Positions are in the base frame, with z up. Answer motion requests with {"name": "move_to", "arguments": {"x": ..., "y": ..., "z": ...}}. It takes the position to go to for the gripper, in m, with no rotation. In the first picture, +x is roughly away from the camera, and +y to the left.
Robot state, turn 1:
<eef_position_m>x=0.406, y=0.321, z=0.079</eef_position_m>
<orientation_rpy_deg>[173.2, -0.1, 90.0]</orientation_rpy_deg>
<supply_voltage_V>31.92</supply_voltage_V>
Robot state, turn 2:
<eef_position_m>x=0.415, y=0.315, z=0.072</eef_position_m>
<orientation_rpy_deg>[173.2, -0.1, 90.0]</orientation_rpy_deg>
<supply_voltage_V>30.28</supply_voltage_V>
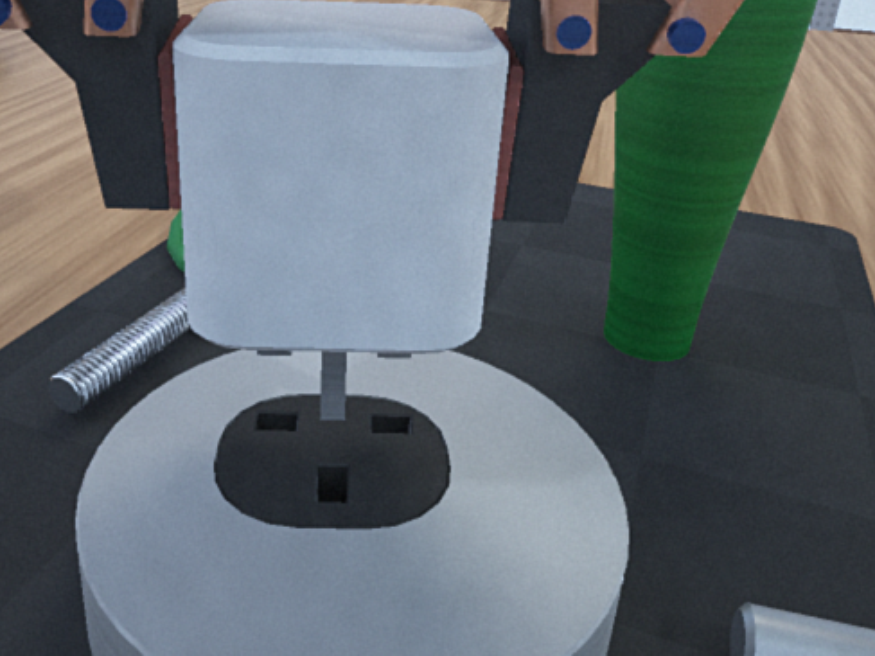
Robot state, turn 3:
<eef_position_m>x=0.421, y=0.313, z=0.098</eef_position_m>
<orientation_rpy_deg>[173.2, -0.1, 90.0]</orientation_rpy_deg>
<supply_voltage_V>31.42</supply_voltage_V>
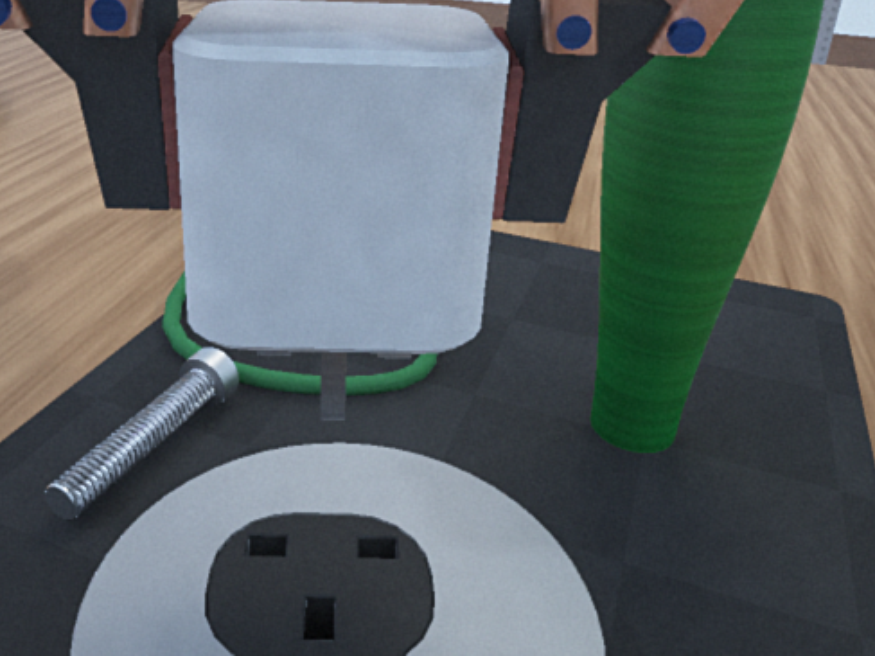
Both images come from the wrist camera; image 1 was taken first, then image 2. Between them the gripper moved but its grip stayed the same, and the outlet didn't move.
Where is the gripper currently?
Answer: x=0.421, y=0.313, z=0.098
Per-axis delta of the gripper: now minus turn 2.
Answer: x=0.006, y=-0.002, z=0.026
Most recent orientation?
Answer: [173.2, -0.1, 90.0]
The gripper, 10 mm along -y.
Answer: {"name": "move_to", "arguments": {"x": 0.421, "y": 0.303, "z": 0.098}}
